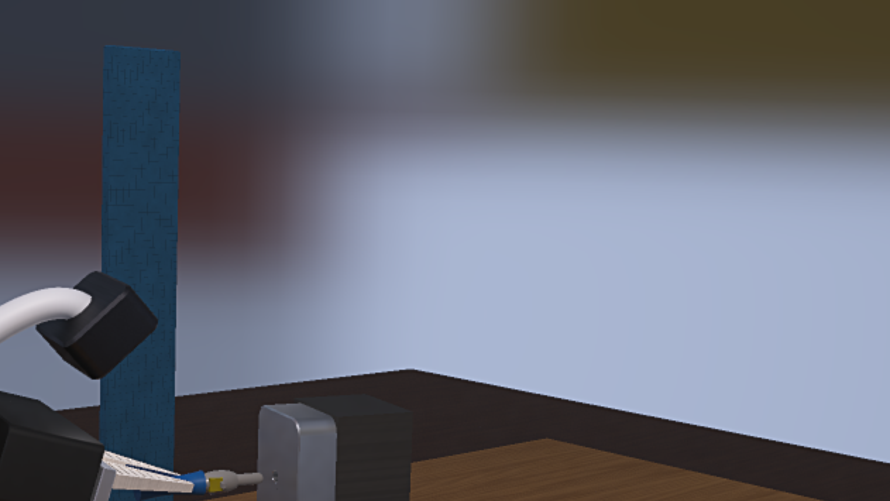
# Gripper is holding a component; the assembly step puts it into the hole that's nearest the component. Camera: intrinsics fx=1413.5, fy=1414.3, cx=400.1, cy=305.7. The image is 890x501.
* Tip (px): x=261, y=478
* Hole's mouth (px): x=275, y=476
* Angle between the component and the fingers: 16 degrees
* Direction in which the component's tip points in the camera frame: [0.88, -0.02, 0.48]
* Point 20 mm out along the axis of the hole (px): x=236, y=479
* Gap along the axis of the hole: 8 mm
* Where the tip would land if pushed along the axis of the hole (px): x=277, y=476
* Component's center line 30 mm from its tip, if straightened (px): x=202, y=483
